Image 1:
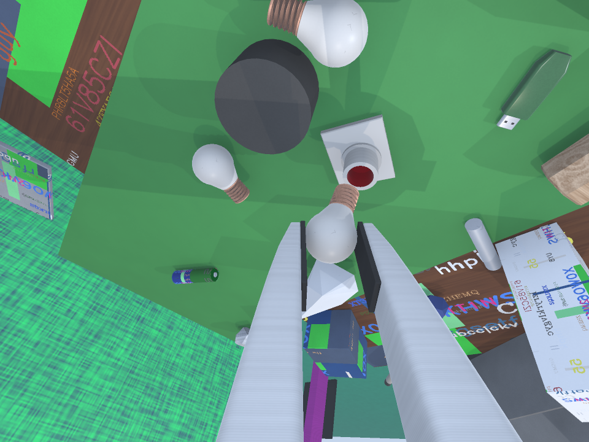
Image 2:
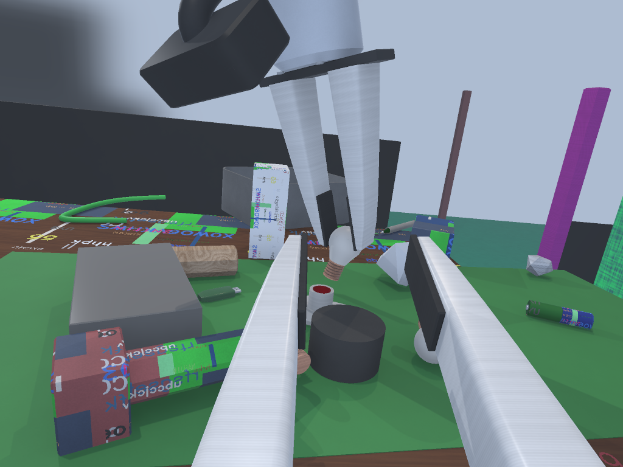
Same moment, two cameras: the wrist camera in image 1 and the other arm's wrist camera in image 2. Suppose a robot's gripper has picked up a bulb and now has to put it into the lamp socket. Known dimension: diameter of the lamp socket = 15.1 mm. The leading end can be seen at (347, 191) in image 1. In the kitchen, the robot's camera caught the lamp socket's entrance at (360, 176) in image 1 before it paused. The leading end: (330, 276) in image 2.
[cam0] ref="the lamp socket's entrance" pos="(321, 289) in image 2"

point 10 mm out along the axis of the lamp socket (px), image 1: (359, 187)
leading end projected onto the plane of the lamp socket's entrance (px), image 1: (348, 177)
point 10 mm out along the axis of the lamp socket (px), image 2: (323, 278)
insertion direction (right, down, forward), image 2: [-0.10, 0.95, 0.28]

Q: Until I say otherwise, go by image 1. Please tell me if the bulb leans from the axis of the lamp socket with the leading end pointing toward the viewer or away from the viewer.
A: toward

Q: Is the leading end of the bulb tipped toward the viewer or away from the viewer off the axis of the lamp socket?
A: toward
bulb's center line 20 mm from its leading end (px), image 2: (340, 254)
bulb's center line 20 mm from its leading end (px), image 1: (336, 220)

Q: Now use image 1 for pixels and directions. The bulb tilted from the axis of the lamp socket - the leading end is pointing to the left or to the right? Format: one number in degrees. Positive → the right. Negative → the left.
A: +12

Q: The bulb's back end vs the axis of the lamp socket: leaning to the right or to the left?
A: left
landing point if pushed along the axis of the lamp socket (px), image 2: (328, 291)
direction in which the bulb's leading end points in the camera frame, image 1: [0.37, -0.80, 0.47]
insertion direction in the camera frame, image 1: [0.19, -0.70, 0.69]

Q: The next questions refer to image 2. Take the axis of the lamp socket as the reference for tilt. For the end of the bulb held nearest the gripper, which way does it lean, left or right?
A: right

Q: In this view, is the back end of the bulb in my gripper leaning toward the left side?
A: No
